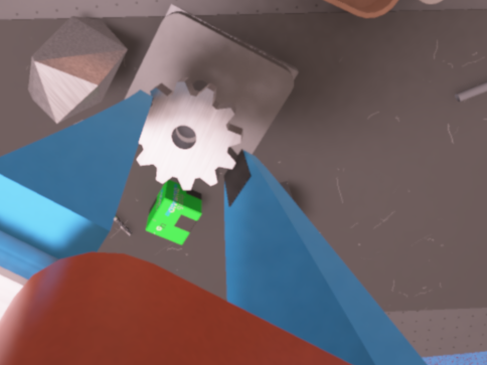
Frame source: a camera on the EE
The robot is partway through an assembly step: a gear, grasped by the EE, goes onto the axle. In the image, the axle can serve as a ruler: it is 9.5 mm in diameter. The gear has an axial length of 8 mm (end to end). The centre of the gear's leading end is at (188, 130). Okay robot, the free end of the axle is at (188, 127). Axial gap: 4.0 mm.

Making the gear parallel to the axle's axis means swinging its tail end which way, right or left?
right
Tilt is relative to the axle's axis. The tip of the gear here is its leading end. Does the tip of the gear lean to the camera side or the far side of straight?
It leans to the far side, by 2°.
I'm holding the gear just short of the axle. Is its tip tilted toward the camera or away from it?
Away from the camera.
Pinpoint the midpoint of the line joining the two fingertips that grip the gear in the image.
(189, 137)
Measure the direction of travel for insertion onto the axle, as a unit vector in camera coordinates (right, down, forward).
[0.05, -0.31, 0.95]
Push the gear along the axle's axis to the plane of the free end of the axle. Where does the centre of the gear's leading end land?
(189, 126)
